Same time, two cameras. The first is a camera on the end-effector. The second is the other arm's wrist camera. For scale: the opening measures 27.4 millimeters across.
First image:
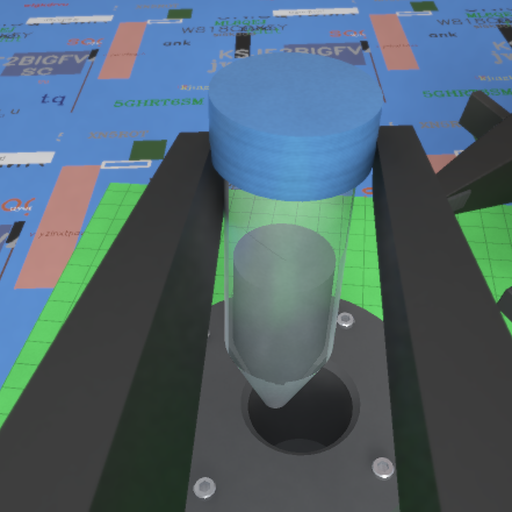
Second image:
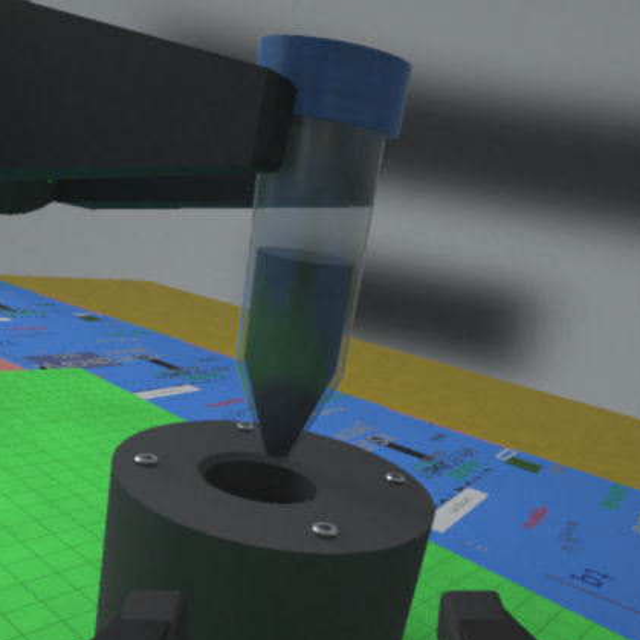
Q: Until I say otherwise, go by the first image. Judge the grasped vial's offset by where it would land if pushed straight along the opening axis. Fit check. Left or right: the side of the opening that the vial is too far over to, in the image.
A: Left

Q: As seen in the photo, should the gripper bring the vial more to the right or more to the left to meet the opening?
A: It should bring it more to the right.

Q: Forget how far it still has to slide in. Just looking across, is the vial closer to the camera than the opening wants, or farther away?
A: closer

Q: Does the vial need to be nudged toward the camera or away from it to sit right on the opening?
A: Away from it

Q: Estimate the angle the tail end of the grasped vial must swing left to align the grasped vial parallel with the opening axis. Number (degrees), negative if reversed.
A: 3.6

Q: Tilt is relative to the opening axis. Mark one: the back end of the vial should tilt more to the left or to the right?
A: left

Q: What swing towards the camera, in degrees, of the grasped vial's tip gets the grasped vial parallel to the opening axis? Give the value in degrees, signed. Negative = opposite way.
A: -0.5

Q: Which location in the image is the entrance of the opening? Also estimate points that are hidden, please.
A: (300, 400)

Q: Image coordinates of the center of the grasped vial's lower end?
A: (275, 397)

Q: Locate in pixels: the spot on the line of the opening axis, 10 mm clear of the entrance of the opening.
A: (300, 376)

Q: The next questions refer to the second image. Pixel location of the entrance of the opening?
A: (262, 475)

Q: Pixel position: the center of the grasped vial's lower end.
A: (276, 456)

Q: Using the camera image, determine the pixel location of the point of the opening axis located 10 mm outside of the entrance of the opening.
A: (269, 436)

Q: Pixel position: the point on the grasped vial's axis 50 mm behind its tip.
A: (307, 249)

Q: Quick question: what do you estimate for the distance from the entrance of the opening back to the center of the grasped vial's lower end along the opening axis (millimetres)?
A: 3 mm

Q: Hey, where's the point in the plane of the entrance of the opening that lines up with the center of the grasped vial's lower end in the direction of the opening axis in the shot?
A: (274, 468)

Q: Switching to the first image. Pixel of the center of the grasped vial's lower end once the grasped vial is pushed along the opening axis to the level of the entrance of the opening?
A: (275, 405)
